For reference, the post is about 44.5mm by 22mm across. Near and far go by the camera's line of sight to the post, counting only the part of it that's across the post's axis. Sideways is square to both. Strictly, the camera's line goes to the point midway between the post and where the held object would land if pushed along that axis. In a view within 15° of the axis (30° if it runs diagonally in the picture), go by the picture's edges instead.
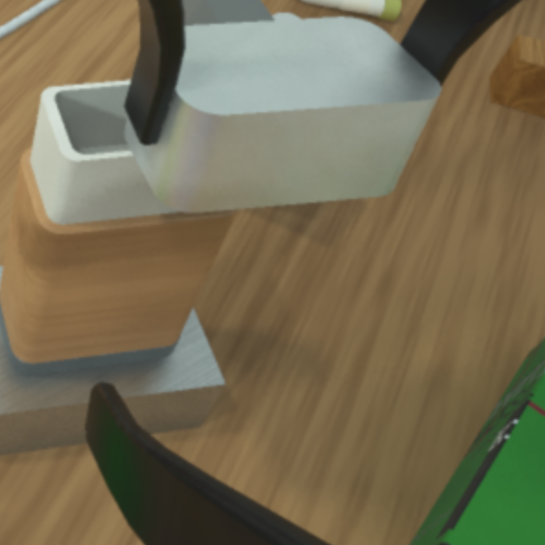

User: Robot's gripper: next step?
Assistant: Swing the held part's rear end 3.3 degrees right and 7.3 degrees towards the camera, pivoting on its lower end. Move the held part 23.3 mm left and 3.8 mm away from the camera. Then slide it straight on.
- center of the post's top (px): (148, 114)
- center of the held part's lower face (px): (255, 157)
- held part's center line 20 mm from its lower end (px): (282, 79)
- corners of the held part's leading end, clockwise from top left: (115, 122), (331, 106), (408, 194), (165, 216)
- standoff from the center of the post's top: 2.6 mm
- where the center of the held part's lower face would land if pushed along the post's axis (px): (251, 165)
